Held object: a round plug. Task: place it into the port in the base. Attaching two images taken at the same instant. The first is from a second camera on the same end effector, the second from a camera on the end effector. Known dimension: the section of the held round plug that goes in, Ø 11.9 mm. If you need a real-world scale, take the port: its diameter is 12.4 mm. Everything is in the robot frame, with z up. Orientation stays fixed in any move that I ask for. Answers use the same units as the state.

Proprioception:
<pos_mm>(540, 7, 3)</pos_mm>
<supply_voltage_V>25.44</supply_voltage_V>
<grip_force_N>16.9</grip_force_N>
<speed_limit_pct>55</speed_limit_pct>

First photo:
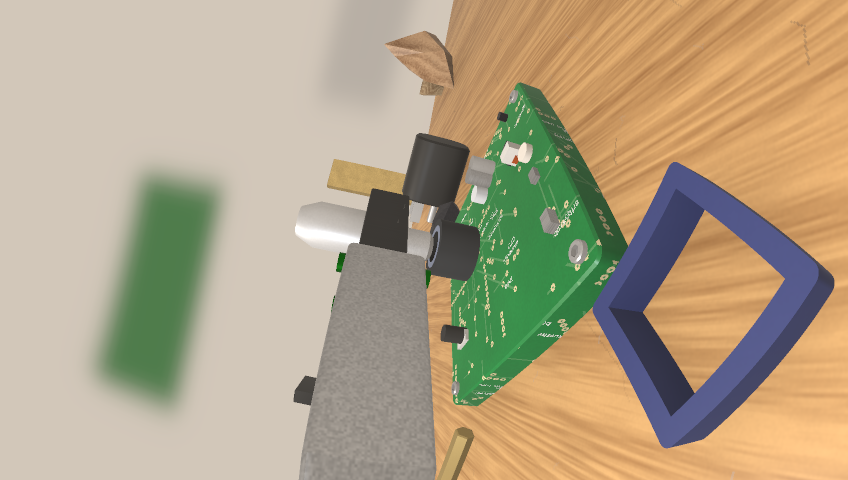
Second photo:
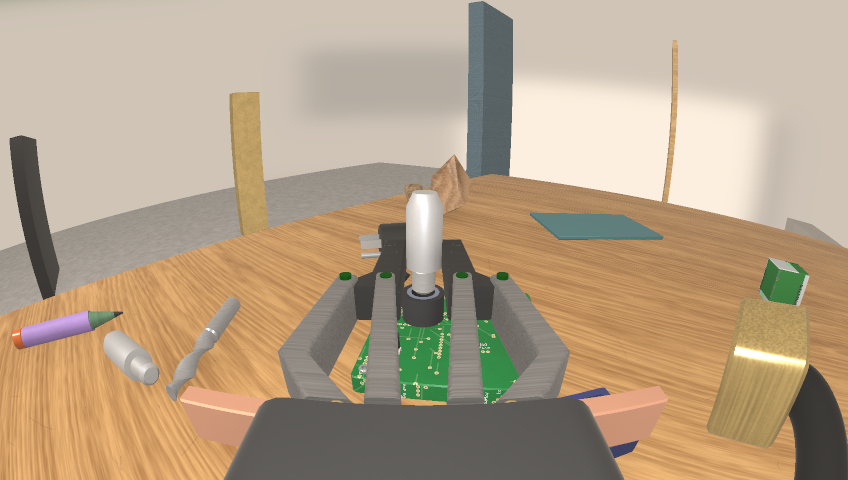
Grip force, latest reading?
16.9 N
